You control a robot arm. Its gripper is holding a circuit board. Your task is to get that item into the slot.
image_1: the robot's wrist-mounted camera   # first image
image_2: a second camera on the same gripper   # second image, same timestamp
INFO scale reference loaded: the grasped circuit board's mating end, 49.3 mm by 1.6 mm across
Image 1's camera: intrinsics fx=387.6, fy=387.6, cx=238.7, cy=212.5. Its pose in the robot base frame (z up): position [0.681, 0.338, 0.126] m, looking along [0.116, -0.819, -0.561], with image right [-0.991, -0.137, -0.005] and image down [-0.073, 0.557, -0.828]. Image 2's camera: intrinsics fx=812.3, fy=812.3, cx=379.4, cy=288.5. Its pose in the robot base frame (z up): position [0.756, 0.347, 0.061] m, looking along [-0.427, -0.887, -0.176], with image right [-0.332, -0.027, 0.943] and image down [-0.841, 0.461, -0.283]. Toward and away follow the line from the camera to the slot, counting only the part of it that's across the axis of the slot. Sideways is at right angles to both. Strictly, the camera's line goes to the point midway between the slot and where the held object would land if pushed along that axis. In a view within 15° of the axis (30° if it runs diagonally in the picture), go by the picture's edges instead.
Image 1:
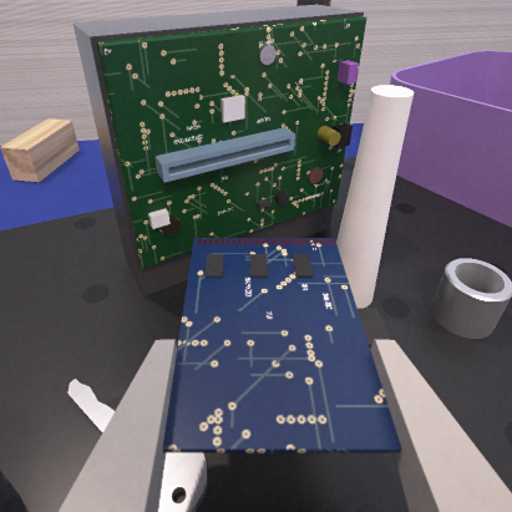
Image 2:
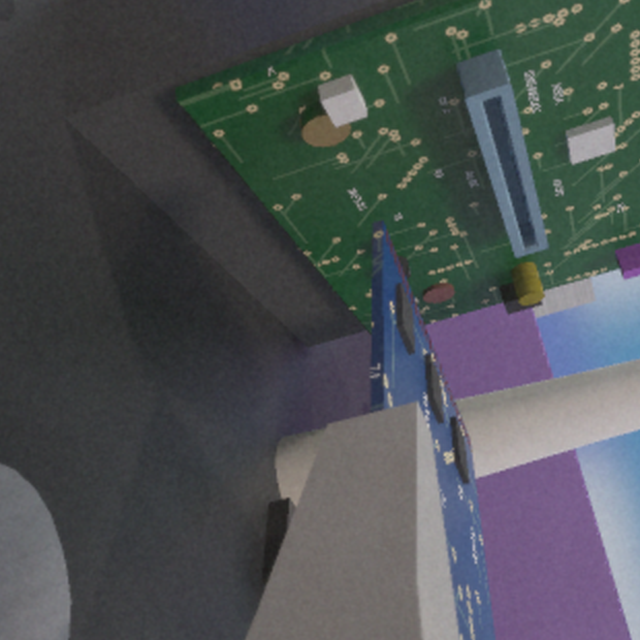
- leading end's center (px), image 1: [264, 239]
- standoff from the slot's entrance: 24.9 mm
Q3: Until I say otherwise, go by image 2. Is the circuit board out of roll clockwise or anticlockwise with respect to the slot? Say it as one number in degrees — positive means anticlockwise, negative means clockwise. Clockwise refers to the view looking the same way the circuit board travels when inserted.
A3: 0.0
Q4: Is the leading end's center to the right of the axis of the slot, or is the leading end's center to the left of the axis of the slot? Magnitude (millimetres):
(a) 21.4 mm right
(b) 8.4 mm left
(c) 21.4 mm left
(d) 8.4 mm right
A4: c
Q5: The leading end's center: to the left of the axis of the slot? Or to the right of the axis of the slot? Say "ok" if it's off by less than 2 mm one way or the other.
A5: left
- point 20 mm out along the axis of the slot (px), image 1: [261, 179]
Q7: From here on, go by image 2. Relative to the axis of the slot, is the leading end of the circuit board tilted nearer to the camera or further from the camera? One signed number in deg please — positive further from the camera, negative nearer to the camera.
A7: +28.4
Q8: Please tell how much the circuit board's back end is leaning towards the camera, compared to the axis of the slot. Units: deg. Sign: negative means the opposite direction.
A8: +28.4
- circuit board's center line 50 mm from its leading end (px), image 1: [274, 367]
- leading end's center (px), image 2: [426, 340]
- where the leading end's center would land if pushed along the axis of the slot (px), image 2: [398, 217]
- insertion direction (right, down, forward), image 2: [-0.18, -0.87, 0.46]
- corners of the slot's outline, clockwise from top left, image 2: [482, 102], [498, 97], [536, 246], [525, 249]
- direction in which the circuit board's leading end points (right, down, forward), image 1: [0.00, -0.58, 0.82]
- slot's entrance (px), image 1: [233, 156]
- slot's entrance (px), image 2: [513, 185]
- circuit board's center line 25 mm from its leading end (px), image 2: [434, 451]
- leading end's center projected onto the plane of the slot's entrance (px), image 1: [231, 205]
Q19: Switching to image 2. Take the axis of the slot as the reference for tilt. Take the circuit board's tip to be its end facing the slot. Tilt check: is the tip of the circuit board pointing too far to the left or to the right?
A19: right
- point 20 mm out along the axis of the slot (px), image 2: [543, 282]
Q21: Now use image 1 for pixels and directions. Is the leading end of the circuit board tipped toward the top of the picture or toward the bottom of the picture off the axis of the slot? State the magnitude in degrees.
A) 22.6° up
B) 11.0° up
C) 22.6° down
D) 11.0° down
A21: A
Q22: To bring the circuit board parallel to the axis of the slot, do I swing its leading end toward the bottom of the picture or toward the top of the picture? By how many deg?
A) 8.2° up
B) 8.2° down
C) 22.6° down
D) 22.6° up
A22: C
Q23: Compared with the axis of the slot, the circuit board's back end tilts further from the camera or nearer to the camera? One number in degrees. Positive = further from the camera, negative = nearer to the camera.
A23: -18.0
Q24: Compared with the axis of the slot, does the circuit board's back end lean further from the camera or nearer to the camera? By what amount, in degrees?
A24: nearer, 18.0°
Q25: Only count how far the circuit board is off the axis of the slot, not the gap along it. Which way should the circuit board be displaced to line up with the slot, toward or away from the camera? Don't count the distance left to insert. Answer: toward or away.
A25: toward
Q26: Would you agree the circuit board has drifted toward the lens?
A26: No
